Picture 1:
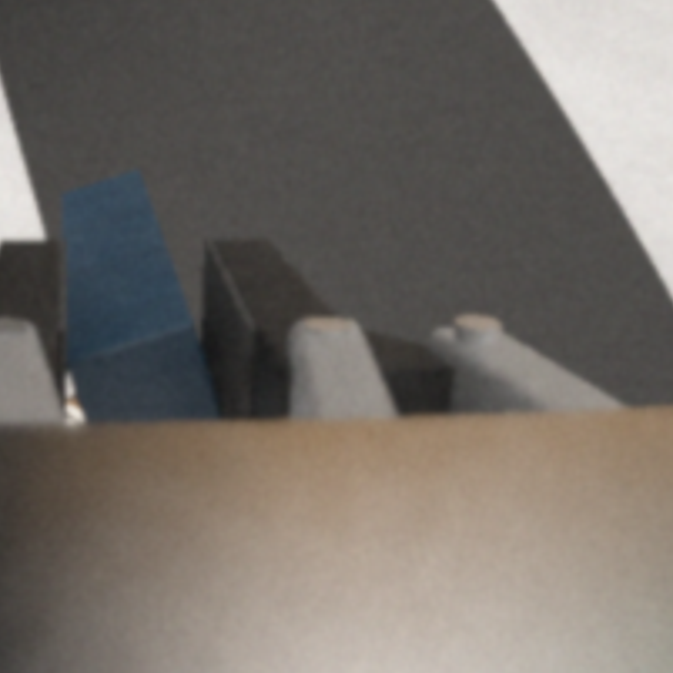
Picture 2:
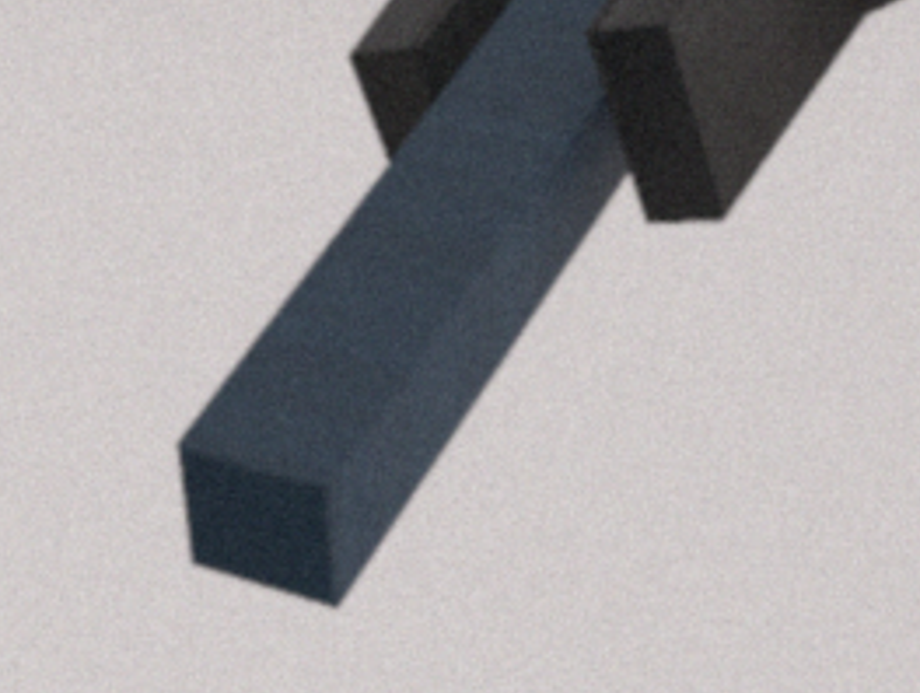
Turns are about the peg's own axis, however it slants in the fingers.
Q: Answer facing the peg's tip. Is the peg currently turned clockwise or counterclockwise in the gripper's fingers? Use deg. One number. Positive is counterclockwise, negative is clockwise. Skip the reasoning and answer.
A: -18
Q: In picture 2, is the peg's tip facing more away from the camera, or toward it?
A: toward
